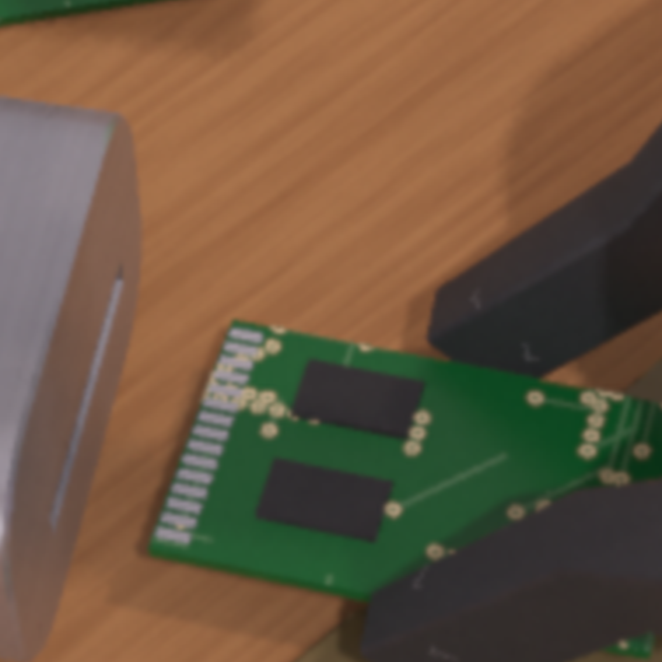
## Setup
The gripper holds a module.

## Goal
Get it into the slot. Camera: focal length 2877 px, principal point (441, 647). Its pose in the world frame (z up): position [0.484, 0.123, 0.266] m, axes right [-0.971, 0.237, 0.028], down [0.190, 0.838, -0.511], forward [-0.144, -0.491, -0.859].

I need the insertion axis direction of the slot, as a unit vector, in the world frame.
[0.92, -0.39, 0.00]
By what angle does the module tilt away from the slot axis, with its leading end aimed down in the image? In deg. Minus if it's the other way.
-3
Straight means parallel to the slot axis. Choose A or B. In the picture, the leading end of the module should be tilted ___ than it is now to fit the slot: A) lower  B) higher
A
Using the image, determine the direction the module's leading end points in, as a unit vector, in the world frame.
[0.89, -0.46, -0.03]
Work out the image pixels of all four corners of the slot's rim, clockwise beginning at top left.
(120, 267), (121, 280), (54, 526), (52, 514)
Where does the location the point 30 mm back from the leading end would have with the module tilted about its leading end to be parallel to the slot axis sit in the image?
(464, 475)
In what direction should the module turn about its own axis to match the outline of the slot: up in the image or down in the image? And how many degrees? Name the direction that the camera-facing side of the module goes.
down, 2 degrees
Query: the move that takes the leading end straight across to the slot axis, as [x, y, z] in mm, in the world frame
[-0.1, -0.1, 4.5]
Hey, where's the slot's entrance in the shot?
(88, 393)
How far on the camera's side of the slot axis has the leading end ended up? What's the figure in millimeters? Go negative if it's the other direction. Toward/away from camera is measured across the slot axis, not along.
-3.7
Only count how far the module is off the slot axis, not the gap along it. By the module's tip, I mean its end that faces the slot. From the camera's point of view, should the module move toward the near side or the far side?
Toward the near side.
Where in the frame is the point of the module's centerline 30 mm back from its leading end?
(460, 488)
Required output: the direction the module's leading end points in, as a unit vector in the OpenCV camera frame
[-0.97, -0.20, 0.12]
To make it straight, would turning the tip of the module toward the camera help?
Yes
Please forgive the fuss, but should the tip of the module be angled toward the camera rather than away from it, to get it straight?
Yes
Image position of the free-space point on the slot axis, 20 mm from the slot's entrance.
(271, 421)
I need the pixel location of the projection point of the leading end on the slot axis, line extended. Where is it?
(189, 408)
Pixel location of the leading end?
(191, 434)
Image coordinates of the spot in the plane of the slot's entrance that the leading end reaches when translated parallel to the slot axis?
(91, 419)
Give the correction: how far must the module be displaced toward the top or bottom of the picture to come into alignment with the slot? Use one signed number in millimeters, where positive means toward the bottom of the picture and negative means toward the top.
-2.7 mm
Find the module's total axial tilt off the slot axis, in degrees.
5 degrees
